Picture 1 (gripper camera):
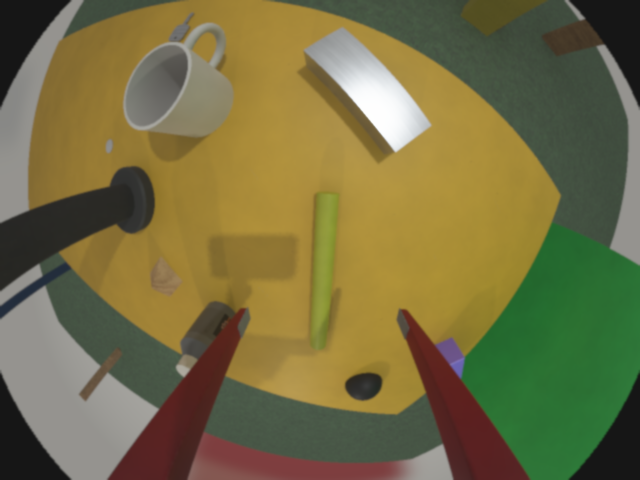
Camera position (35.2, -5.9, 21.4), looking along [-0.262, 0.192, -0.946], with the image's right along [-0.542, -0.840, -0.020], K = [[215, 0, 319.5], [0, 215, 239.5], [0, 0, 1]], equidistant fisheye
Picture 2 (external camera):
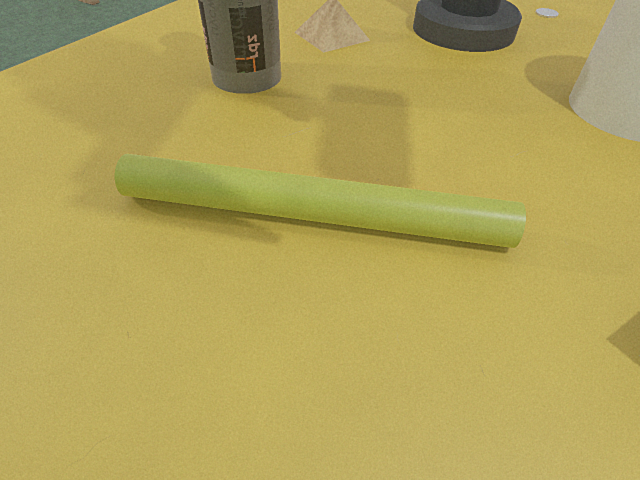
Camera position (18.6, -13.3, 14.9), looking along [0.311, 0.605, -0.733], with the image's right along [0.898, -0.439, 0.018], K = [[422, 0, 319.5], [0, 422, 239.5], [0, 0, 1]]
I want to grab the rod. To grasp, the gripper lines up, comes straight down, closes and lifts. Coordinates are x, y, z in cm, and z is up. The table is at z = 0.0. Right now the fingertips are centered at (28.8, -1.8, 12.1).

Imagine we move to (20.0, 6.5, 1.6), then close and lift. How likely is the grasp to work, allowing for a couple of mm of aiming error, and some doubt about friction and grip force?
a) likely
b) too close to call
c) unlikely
b

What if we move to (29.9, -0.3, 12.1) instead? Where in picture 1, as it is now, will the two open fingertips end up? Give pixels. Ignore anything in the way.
(221, 308) and (367, 314)

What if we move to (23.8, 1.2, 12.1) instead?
(267, 373) and (383, 374)

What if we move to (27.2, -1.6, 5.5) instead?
(284, 279) and (381, 279)

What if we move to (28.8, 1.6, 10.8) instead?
(222, 318) and (345, 325)

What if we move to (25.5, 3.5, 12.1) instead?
(231, 367) and (344, 375)

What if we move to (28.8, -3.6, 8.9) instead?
(283, 272) and (406, 272)

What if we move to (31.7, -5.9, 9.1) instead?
(285, 219) and (421, 221)

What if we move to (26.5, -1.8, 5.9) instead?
(289, 287) and (387, 287)
